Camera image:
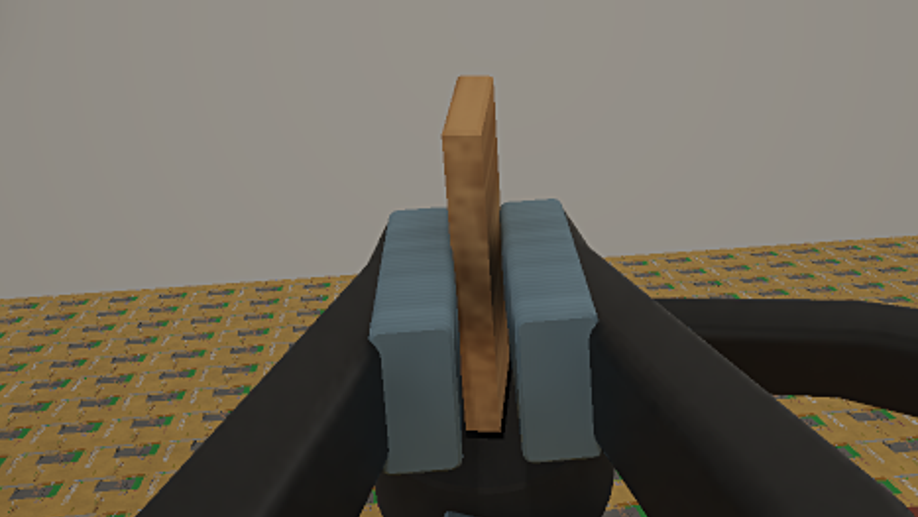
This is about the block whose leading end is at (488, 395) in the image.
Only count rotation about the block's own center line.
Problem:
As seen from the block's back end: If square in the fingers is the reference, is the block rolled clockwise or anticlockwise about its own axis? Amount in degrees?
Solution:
9° clockwise
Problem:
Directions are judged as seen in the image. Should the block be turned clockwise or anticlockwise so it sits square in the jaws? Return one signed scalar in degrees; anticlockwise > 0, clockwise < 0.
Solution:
9
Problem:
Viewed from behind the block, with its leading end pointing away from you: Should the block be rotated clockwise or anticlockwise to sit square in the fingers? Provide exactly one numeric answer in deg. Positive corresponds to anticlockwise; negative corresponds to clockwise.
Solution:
9
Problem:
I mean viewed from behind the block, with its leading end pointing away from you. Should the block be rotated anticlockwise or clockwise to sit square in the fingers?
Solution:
Anticlockwise
